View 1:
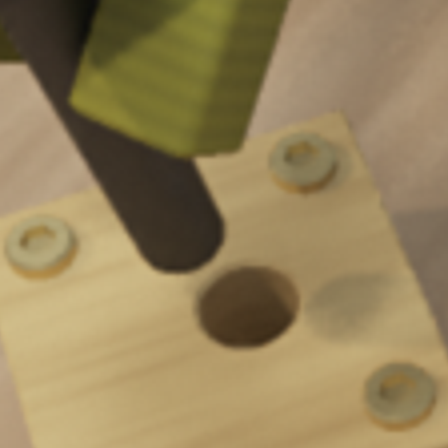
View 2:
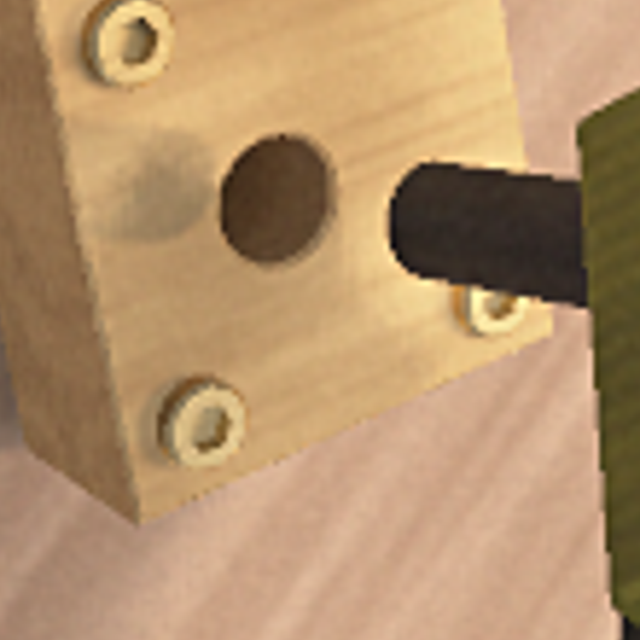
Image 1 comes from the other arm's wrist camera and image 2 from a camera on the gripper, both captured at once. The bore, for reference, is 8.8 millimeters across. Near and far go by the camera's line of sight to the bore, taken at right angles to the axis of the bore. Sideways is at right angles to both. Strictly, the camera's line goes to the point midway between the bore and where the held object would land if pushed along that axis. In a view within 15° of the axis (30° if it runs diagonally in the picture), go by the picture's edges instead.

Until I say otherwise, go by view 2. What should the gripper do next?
Swing the held dowel's tail end 8° down in the image, pivoting on its tip. Shift the held dowel 3 mm down in the image and 3 mm closer to the camera. Then guide it straight in.
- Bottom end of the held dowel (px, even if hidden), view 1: [182, 237]
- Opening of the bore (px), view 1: [248, 304]
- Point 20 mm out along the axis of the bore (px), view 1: [210, 164]
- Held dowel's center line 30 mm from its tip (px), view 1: [72, 37]
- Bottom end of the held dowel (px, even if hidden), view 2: [426, 219]
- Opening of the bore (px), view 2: [278, 201]
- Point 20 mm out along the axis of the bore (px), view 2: [448, 273]
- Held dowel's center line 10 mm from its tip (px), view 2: [531, 235]
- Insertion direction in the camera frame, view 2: [-0.56, -0.08, 0.83]
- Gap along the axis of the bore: 12 mm
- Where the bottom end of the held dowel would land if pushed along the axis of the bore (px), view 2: [323, 177]
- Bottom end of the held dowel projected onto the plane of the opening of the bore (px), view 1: [208, 321]
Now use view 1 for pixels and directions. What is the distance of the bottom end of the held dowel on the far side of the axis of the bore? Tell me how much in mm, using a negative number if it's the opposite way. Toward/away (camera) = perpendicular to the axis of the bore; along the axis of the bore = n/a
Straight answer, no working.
-1
